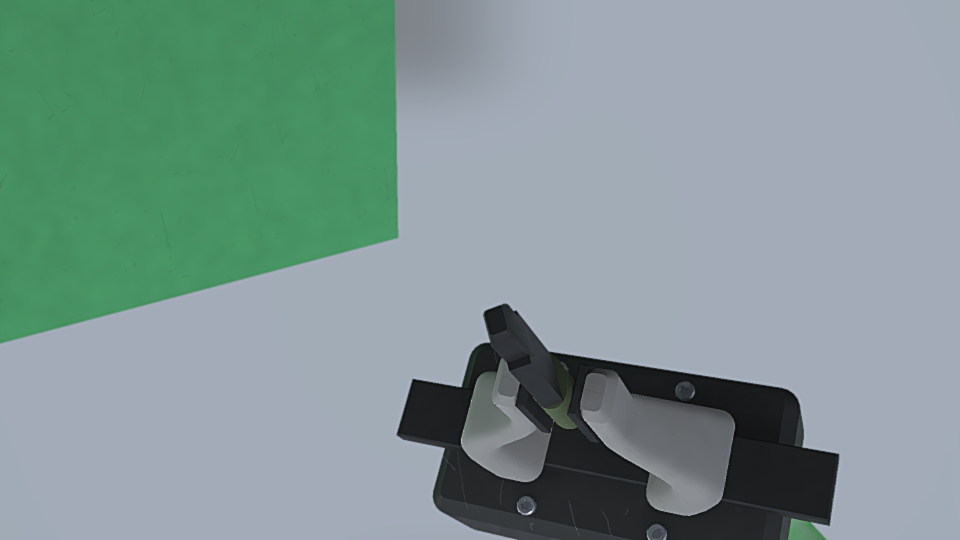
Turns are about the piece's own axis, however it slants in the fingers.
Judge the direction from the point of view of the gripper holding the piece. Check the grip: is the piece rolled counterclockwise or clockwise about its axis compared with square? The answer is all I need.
Clockwise

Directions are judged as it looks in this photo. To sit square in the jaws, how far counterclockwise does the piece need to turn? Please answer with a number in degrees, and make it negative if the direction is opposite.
-29

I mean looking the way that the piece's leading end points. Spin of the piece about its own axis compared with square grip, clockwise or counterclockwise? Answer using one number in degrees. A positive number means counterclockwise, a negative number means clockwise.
-29

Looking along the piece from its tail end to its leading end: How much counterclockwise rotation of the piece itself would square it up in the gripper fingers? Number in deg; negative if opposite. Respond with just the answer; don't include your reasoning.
29
